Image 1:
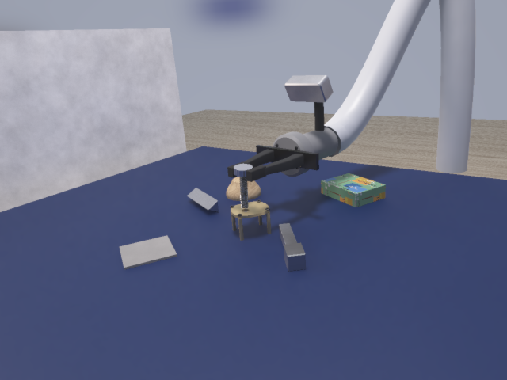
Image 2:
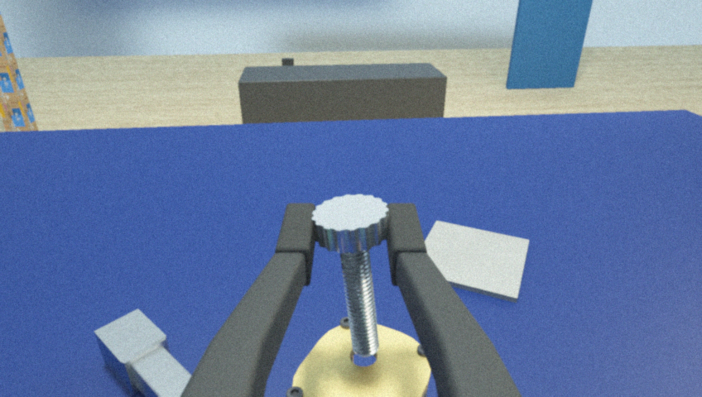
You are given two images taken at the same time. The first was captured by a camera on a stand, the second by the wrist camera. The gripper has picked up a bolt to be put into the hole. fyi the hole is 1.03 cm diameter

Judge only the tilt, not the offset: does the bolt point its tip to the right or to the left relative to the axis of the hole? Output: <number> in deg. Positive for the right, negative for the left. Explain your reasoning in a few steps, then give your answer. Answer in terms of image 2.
Tip at [365, 347]
50 mm back along its center line: [351, 228]
If it were straight, that would be at [368, 229]
The difference has a component of 16.5 px to the left
At about 3.18 px/mm, that's 16.5 / 3.18 = 5.2 mm
Its back end leans asin(5.2 / 50) = 6° that way, so its tip points to the right
So: 6

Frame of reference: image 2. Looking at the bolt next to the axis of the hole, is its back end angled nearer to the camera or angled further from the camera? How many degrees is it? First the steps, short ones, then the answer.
If it were straight, the bolt would be seen about 45° from end-on
It's seen about 47° from end-on
Its back end leans 47 - 45 = 2° further from the camera, so its tip points nearer to the camera
So: further, 2 degrees

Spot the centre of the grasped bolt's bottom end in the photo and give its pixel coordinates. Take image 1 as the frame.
[244, 207]

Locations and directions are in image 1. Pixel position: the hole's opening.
[245, 210]

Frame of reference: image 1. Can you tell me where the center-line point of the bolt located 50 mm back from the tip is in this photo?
[243, 171]

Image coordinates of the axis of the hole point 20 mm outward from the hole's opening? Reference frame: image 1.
[244, 195]

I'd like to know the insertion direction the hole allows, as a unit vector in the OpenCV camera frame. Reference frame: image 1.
[0.08, 0.94, 0.32]

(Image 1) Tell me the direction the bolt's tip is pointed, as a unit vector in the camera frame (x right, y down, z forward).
[0.02, 0.91, 0.41]

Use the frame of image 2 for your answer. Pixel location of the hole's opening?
[363, 355]

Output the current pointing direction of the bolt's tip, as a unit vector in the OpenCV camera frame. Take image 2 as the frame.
[0.10, 0.89, 0.43]

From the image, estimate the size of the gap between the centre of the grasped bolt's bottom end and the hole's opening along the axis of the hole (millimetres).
3.9 mm

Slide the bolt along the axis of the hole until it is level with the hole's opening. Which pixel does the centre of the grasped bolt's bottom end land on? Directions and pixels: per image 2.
[365, 355]

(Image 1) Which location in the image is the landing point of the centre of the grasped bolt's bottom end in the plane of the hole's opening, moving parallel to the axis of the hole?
[244, 210]
